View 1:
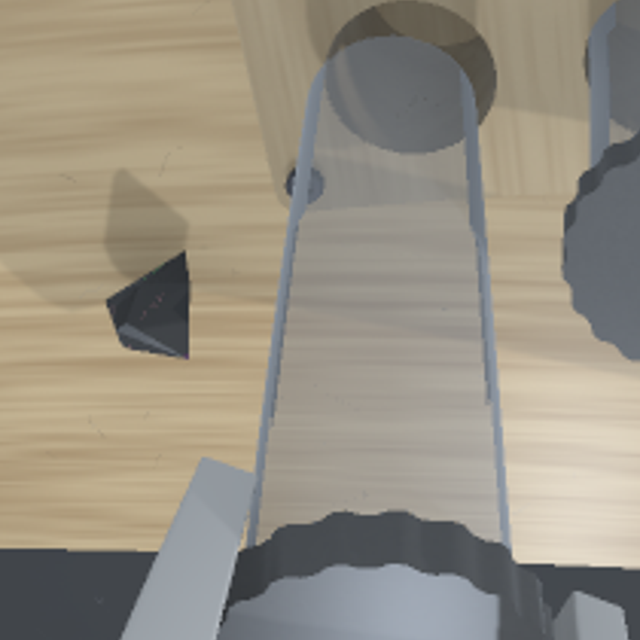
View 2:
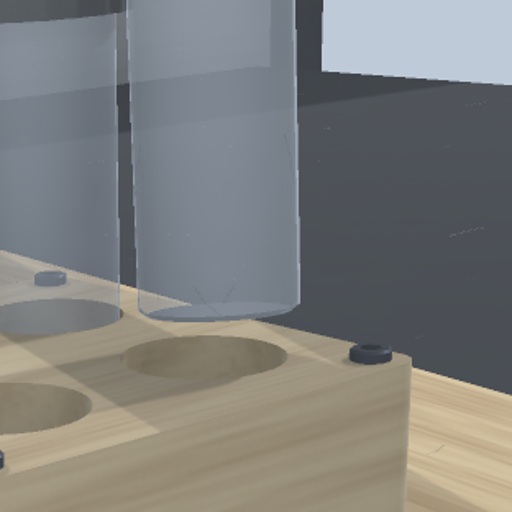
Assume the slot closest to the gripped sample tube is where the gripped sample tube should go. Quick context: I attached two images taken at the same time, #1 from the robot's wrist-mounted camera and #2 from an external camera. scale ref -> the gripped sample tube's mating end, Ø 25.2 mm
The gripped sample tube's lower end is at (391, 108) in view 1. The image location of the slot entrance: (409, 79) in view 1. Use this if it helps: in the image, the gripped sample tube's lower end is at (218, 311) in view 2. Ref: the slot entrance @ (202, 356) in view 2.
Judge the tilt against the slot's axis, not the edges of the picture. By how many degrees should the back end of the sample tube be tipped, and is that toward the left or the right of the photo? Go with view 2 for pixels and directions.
1.9°, toward the right.
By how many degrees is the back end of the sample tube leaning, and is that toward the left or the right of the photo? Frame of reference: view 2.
1.9°, toward the left.
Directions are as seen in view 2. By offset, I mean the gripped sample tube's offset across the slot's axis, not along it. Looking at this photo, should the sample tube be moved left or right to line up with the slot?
It should be moved left.
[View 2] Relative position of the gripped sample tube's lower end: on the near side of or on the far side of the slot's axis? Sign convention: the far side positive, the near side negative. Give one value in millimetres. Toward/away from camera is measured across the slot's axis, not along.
-1
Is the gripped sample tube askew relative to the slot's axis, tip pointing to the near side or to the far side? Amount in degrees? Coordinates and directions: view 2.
near side, 6.3 deg
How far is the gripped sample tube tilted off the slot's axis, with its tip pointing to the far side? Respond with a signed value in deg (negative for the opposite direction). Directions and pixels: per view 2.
-6.3
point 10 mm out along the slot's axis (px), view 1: (402, 105)
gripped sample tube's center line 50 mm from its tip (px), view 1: (384, 297)
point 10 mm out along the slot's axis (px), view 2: (202, 296)
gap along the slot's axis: 8 mm
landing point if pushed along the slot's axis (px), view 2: (218, 357)
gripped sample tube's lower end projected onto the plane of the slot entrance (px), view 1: (397, 88)
